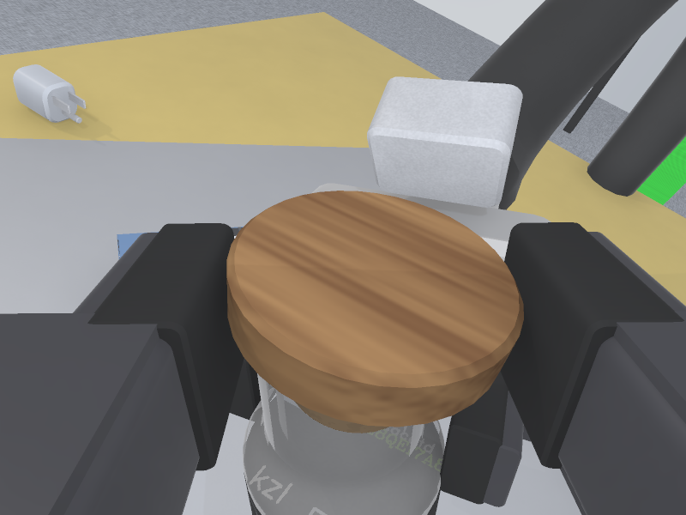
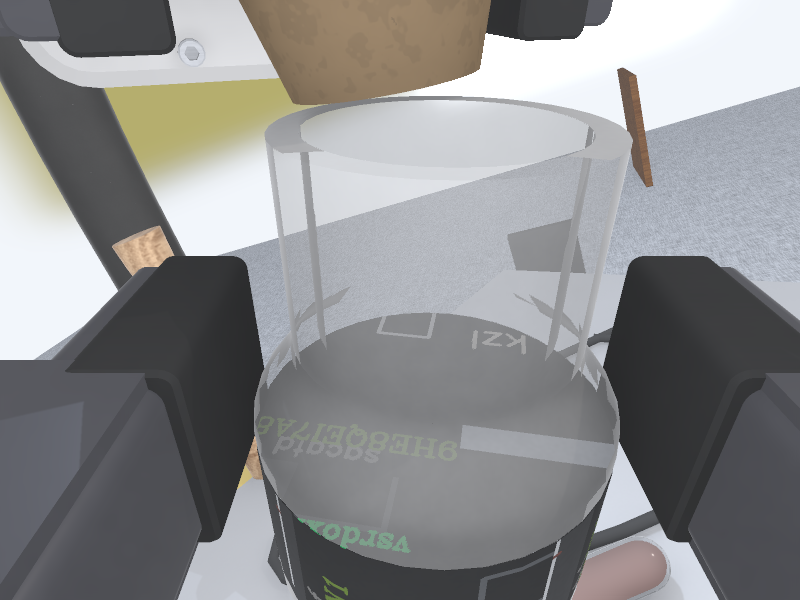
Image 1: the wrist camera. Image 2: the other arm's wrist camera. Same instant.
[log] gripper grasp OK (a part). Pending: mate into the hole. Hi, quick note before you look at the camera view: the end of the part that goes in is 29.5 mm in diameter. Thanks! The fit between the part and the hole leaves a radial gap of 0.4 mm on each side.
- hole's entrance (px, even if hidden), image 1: (344, 327)
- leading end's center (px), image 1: (351, 371)
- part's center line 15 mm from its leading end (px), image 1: (366, 308)
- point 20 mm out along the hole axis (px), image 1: (344, 242)
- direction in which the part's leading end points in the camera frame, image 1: [-0.14, 0.79, 0.59]
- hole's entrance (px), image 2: (444, 125)
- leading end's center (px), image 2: (385, 83)
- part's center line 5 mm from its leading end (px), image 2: (377, 38)
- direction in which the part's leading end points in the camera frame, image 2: [0.16, 0.86, 0.48]
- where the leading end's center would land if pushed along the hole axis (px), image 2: (385, 103)
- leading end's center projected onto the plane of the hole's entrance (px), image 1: (351, 380)
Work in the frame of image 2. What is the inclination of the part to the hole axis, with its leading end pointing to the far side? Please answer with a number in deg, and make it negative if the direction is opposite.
-1.4
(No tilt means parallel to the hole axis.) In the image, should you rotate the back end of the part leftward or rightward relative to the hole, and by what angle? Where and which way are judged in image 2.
Rightward, 9.3°
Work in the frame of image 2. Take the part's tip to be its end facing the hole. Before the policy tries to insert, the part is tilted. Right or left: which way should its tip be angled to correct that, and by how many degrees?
Left, 9.3 degrees
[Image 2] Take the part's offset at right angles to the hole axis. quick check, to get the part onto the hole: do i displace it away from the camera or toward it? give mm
toward the camera, 12.5 mm
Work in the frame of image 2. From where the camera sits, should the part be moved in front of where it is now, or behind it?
in front
